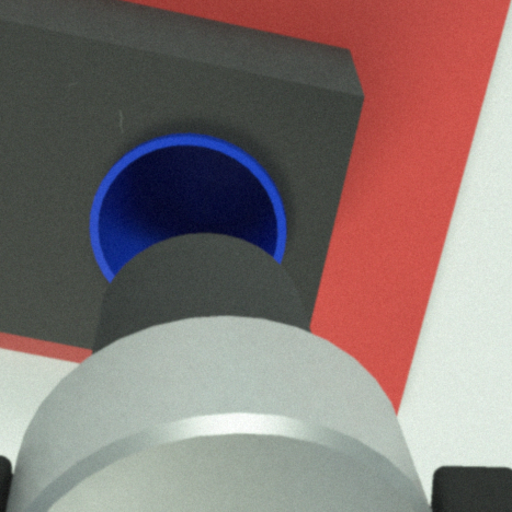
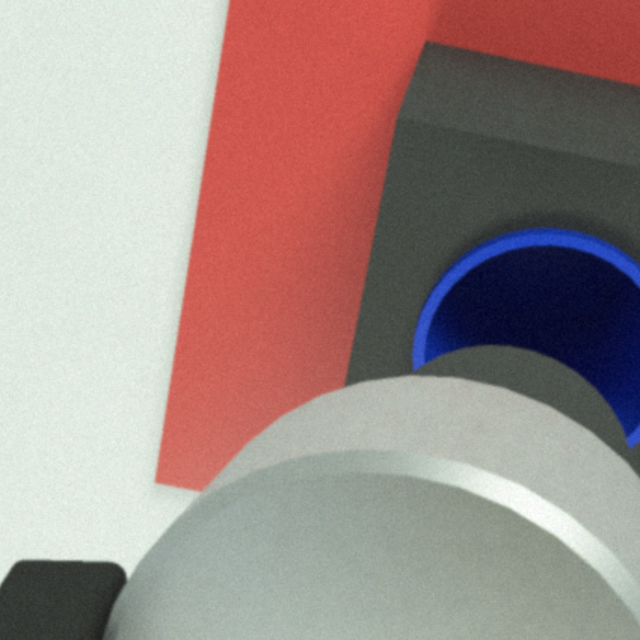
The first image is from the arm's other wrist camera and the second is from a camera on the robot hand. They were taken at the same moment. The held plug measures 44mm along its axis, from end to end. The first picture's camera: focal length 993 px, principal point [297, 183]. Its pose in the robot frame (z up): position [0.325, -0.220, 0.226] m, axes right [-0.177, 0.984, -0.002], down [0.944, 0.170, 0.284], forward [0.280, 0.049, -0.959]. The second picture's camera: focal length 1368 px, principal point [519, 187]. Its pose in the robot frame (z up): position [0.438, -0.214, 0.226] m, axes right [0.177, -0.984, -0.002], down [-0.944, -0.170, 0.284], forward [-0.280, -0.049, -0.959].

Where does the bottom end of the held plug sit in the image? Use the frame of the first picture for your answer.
[201, 324]

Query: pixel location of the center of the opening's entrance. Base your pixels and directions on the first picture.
[188, 231]

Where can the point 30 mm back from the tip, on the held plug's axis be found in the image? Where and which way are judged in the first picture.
[215, 489]

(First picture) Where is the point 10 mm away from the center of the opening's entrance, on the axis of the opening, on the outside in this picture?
[180, 255]

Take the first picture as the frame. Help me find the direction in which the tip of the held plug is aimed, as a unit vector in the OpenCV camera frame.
[-0.13, -0.40, 0.91]

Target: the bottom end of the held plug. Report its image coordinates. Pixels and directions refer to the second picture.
[498, 477]

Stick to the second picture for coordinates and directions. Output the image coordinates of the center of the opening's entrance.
[545, 359]

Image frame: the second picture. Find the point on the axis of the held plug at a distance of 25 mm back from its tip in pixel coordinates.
[446, 604]

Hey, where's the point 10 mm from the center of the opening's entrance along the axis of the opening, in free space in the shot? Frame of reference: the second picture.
[546, 397]

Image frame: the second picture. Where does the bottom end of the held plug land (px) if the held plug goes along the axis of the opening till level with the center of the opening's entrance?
[502, 346]

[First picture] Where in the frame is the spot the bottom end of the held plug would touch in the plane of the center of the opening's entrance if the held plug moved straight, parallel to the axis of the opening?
[219, 241]

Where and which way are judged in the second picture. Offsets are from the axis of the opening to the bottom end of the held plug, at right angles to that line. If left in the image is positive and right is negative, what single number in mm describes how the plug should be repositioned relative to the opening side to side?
-4.8 mm

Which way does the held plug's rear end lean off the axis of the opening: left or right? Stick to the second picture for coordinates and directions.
left

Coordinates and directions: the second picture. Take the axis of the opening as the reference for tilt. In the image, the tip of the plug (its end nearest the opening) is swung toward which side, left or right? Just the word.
right

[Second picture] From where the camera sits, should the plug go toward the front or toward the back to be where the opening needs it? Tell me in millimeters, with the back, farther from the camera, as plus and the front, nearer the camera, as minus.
+1.5 mm

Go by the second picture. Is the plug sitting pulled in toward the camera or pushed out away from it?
Pulled in toward the camera, 1.5 mm.

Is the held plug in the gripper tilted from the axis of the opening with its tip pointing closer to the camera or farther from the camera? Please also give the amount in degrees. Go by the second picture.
farther, 7°

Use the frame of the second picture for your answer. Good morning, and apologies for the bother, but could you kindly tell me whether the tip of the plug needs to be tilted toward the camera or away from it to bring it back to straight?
Toward
